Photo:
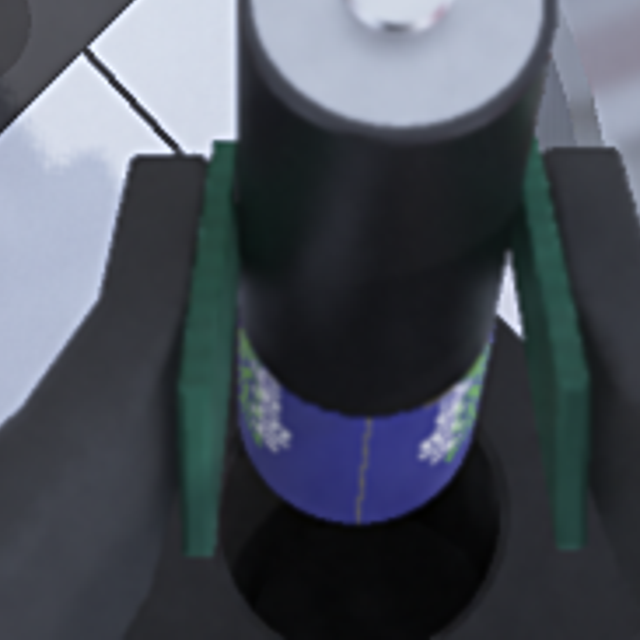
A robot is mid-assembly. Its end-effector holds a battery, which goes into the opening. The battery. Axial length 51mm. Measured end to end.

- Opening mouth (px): [359, 510]
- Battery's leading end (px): [356, 406]
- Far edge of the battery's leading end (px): [345, 295]
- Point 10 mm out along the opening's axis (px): [353, 450]
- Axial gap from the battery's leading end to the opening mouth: 5 mm
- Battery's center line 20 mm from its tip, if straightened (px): [342, 265]
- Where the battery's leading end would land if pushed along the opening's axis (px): [359, 434]
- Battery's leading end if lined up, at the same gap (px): [356, 483]
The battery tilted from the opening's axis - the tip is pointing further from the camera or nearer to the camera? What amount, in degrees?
Further, 1°
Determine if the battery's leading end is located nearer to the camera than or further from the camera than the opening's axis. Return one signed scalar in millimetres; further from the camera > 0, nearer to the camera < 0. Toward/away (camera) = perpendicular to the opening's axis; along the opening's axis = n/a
+5
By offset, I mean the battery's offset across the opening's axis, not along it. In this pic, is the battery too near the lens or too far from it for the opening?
Too far
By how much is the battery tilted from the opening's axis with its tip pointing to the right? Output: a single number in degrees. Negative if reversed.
-4
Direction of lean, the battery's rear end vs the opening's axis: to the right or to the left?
Right
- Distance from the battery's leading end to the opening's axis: 5 mm
